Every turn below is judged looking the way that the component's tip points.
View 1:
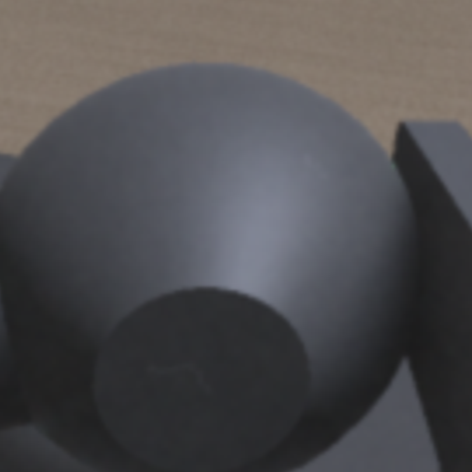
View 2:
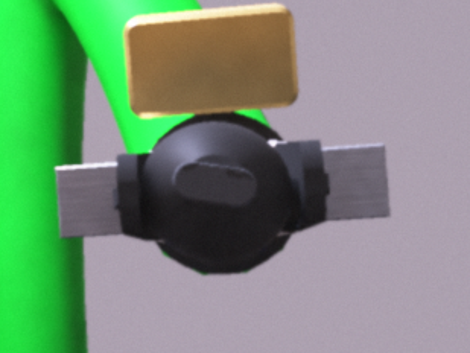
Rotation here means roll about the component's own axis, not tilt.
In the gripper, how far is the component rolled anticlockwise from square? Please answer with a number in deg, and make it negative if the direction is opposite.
13
